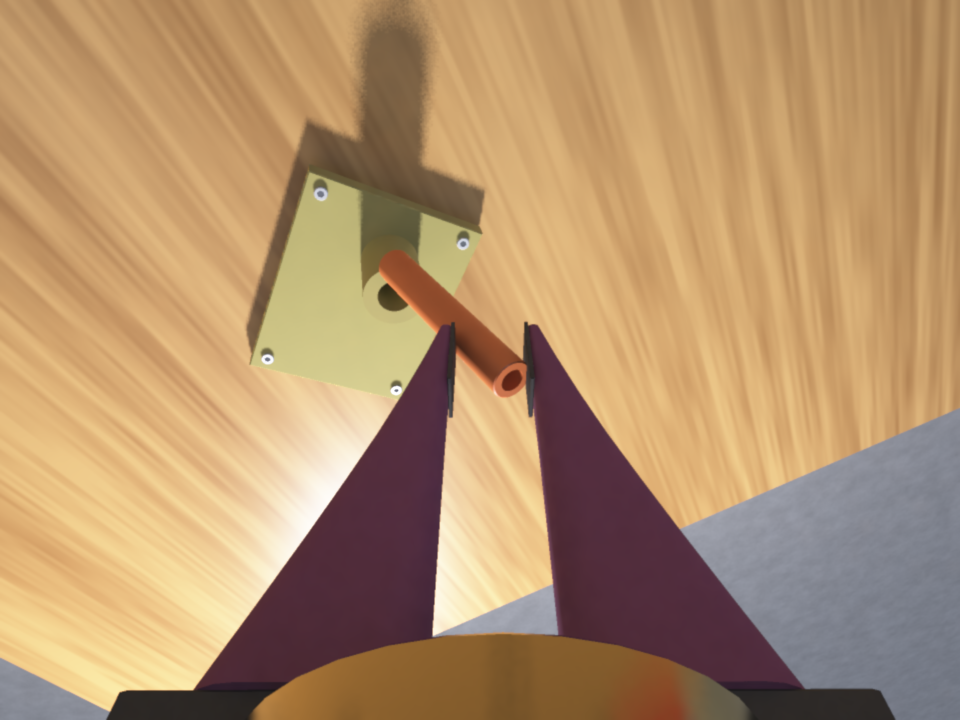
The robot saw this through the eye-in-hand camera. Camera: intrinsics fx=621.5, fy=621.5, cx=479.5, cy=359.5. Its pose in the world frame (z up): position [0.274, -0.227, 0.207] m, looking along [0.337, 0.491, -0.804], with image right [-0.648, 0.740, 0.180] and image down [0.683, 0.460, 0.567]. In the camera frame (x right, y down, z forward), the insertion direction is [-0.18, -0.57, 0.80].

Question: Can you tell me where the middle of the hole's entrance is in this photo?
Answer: (394, 296)
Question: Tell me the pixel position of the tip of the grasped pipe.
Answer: (394, 265)
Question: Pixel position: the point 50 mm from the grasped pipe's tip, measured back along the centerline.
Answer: (481, 350)
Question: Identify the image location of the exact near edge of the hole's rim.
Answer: (392, 281)
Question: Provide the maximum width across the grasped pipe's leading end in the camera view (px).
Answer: 34 px
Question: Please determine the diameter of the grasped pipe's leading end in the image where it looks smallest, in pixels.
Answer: 28 px
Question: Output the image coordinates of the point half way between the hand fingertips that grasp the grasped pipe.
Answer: (489, 340)
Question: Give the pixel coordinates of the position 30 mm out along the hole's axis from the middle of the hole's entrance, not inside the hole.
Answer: (402, 349)
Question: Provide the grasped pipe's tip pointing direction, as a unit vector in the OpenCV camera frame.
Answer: [-0.52, -0.52, 0.68]
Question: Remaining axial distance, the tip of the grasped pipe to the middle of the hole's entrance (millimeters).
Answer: 3 mm
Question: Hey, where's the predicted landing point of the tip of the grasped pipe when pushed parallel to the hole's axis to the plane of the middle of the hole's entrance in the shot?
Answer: (393, 260)
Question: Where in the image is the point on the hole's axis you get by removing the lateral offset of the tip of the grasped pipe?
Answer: (395, 301)
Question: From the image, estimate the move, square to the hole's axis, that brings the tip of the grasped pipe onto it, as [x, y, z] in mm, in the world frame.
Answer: [9.8, 7.7, 0.0]
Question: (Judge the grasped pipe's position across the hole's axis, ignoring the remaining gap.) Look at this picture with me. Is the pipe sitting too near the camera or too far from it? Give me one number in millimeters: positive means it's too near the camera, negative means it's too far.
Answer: +12 mm
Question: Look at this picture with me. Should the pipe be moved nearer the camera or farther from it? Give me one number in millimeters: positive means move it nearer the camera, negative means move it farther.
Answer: -12 mm
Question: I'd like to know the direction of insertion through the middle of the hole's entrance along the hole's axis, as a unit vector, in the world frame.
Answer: [0.00, 0.00, -1.00]
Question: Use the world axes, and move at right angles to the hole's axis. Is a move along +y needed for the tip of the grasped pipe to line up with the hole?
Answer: Yes
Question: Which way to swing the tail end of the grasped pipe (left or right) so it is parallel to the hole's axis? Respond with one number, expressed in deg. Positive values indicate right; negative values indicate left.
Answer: -21
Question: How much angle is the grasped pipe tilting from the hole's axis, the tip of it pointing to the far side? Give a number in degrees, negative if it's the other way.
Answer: -3
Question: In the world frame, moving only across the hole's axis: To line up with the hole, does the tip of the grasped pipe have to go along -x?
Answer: No
